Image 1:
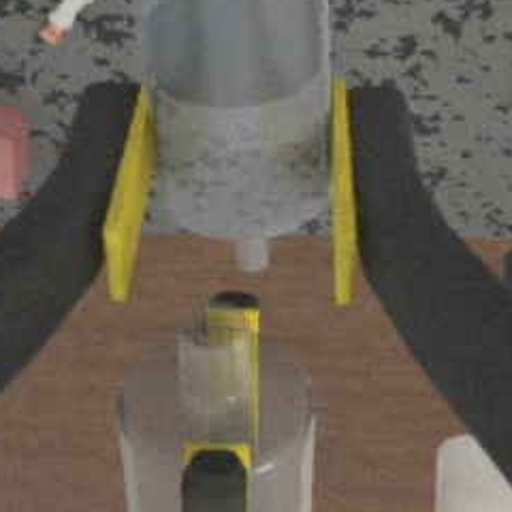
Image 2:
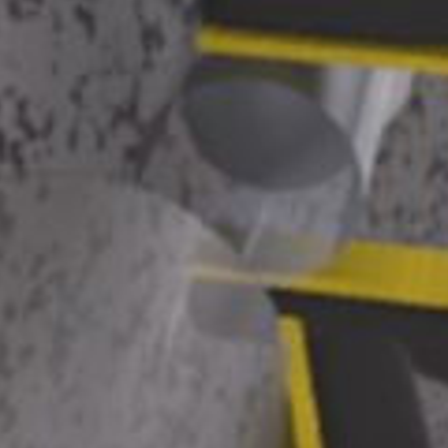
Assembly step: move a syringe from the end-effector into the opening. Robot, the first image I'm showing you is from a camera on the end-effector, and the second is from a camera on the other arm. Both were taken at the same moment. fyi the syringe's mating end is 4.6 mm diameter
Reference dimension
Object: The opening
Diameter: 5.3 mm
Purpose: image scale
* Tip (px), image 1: [253, 262]
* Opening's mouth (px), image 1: [213, 323]
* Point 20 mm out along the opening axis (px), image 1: [209, 210]
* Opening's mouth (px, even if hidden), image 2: [123, 270]
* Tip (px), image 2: [223, 254]
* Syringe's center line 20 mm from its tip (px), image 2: [261, 146]
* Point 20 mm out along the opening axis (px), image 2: [175, 161]
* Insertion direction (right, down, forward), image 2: [-0.22, 0.54, -0.81]
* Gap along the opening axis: 15.7 mm
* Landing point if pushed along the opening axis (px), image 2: [188, 348]
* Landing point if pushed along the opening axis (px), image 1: [254, 351]

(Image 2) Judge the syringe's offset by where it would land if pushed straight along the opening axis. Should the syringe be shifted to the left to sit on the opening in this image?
Yes

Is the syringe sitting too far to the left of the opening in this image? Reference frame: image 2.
No

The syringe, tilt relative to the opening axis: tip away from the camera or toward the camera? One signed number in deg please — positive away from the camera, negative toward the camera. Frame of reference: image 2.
3

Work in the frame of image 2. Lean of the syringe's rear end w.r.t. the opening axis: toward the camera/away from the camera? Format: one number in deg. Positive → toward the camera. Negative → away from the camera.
3

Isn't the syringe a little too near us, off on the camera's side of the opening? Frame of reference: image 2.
No

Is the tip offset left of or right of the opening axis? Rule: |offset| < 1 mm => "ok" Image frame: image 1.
Right

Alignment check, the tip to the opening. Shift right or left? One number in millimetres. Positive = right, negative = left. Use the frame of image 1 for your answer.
-5.5
